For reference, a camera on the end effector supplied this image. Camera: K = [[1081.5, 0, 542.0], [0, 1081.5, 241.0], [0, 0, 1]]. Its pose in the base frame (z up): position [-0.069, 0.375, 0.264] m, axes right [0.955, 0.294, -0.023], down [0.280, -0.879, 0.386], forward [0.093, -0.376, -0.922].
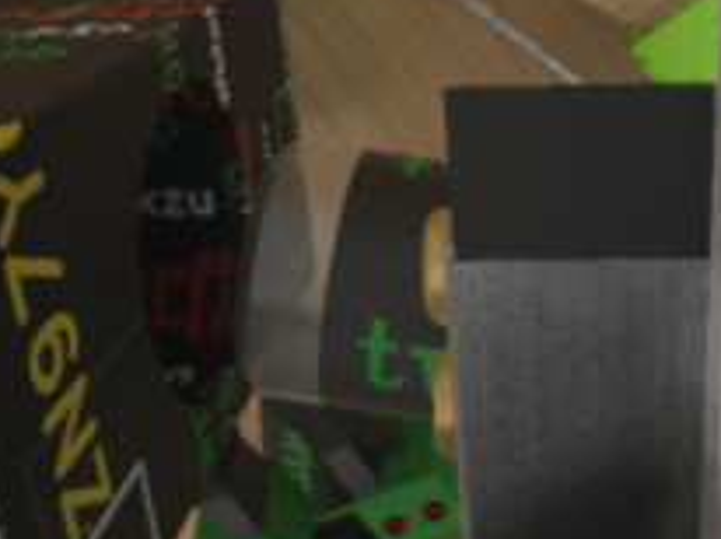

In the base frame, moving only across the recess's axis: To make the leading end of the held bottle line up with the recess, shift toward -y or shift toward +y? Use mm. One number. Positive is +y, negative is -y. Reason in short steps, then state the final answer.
Move toward the bottom of the picture ≈ -2.5 mm, along [0.29, -0.87, 0.39]
Move away from the viewer ≈ 2.7 mm, along [0.13, -0.37, -0.92]
y: -2.5 × -0.87 + 2.7 × -0.37 = 1.2 mm
=> +1.2
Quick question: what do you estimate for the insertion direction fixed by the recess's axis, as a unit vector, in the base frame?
[-0.95, -0.32, 0.00]
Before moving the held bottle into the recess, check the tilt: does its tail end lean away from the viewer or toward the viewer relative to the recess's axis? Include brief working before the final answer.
If it were straight, the held bottle would be seen about 74° from end-on
It's seen about 77° from end-on
Its tail end leans 77 - 74 = 3° away from the viewer, so its leading end points toward the viewer
=> away
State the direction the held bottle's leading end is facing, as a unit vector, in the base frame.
[-0.99, -0.15, -0.02]
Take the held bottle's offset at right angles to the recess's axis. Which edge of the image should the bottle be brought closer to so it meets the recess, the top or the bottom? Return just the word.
top
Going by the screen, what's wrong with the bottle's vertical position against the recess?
It's low
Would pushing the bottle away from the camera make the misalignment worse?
No
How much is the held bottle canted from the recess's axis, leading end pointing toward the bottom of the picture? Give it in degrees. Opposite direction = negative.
-10
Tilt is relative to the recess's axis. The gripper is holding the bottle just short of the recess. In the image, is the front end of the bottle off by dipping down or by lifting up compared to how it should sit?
up
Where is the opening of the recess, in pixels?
(204, 243)
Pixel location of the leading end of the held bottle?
(267, 263)
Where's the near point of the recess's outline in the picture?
(138, 242)
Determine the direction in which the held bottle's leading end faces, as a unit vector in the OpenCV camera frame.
[-0.99, -0.15, -0.02]
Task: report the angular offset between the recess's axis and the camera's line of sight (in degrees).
71°
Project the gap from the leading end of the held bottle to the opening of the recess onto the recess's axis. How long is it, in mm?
8.3 mm
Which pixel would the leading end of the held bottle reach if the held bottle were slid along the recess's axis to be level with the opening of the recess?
(196, 264)
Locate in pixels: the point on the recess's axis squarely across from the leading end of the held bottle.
(273, 242)
